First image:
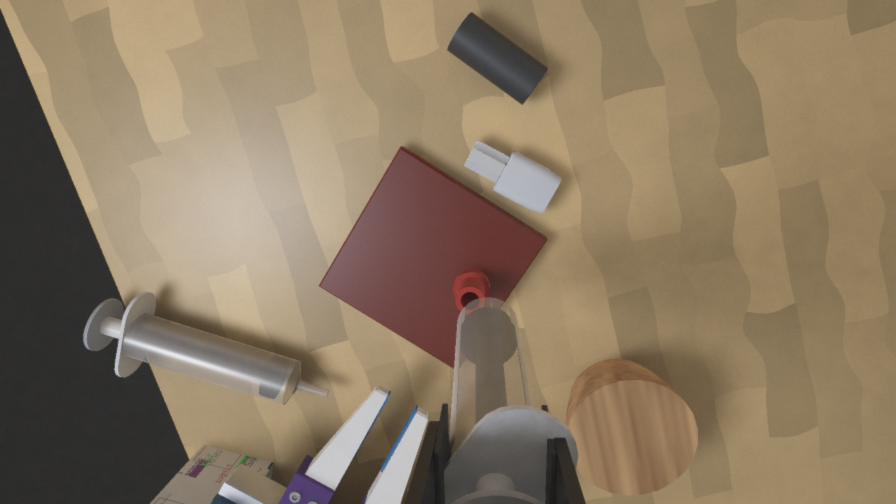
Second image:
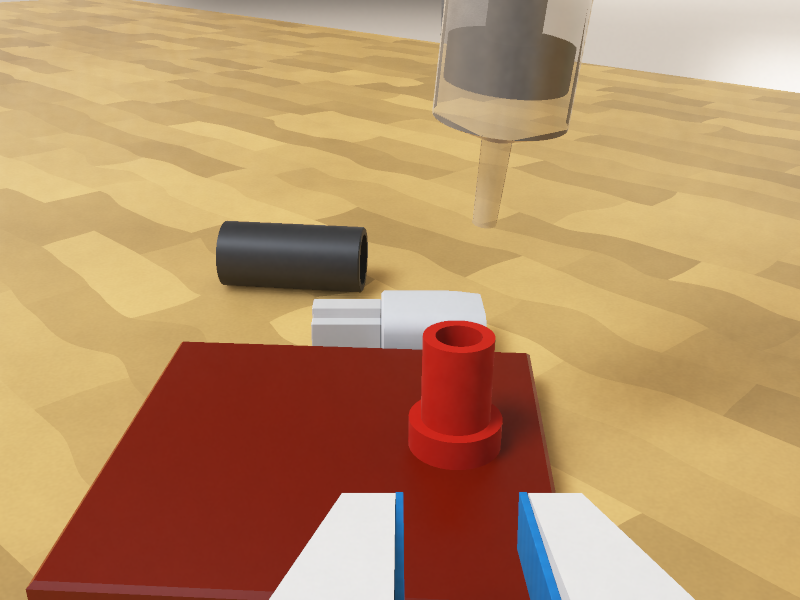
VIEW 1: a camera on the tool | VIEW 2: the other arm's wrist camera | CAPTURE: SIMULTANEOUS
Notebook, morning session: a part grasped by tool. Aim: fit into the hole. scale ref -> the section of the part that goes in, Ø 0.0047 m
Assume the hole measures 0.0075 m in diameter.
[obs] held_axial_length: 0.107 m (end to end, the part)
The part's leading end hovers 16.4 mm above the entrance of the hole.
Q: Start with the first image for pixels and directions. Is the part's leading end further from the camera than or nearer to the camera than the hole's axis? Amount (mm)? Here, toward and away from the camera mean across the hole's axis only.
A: Nearer, 4.6 mm
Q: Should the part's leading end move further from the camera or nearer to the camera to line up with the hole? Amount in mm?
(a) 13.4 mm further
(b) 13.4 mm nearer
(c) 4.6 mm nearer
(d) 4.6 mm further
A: d
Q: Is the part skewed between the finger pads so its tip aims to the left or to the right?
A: Left
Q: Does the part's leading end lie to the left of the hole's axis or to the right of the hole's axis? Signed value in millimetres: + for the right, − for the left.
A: 6.3
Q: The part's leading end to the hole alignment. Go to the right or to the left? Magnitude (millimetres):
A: Left, 6.3 mm
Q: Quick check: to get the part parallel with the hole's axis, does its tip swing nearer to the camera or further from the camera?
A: Further
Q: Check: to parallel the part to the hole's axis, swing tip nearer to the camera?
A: No
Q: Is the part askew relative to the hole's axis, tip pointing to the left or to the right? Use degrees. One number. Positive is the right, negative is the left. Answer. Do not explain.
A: -2
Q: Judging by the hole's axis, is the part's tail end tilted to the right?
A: Yes
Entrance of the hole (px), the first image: (470, 301)
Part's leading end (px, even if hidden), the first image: (486, 304)
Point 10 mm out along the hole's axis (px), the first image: (469, 309)
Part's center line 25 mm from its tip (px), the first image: (488, 336)
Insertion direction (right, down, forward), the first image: [0.08, -0.22, 0.97]
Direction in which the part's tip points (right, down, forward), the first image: [0.05, -0.32, 0.94]
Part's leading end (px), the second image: (484, 223)
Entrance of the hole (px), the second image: (459, 335)
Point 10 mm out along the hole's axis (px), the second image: (461, 277)
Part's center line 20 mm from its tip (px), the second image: (503, 98)
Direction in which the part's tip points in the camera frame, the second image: [-0.09, 0.87, 0.48]
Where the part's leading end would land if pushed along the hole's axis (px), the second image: (479, 317)
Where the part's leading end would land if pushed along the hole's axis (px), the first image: (487, 291)
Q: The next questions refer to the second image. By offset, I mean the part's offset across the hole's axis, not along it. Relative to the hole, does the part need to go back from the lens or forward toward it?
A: Forward toward the lens, 7.2 mm.
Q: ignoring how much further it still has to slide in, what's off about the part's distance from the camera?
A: it's too far
